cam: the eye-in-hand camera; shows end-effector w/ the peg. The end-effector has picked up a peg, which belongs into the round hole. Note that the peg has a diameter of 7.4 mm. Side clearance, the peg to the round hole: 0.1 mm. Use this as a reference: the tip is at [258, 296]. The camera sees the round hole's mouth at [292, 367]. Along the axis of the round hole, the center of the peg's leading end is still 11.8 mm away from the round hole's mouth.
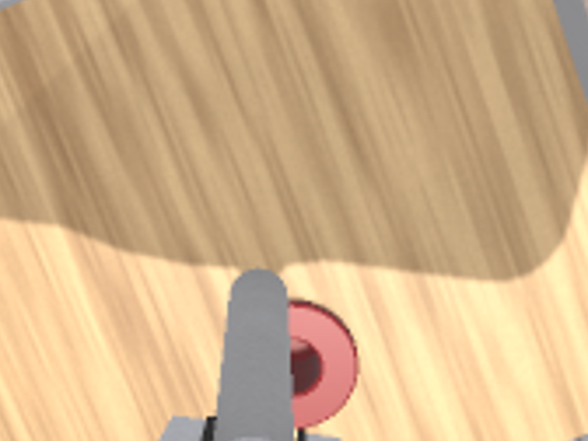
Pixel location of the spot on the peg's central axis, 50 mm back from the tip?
[254, 420]
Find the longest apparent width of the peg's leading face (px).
52 px
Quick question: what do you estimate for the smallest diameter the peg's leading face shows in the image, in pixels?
50 px
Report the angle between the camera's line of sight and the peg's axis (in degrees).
13°
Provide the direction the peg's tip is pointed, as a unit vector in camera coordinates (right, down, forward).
[0.03, -0.25, 0.97]
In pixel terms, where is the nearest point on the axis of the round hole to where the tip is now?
[290, 395]
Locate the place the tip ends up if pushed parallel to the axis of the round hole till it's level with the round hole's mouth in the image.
[262, 273]
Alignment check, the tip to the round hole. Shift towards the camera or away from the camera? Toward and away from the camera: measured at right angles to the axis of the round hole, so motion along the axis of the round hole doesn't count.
away
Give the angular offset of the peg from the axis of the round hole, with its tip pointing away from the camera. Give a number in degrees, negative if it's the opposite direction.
+1
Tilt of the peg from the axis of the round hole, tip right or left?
left
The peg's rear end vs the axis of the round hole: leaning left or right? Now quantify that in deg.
right, 2°
